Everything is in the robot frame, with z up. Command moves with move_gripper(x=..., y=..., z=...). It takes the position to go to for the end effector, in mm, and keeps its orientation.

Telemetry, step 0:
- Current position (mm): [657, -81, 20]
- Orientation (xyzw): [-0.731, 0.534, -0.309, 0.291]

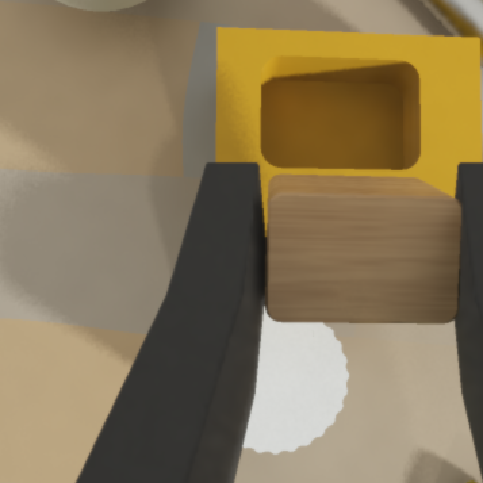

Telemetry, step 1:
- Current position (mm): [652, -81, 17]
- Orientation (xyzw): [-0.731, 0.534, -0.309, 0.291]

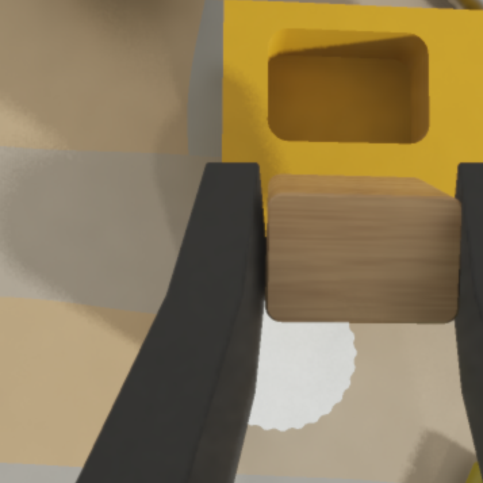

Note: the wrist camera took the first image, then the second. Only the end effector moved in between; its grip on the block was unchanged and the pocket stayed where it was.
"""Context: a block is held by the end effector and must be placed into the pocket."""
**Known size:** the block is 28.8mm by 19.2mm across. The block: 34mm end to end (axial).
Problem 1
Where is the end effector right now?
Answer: [652, -81, 17]
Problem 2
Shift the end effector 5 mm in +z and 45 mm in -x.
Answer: move_gripper(x=607, y=-81, z=22)
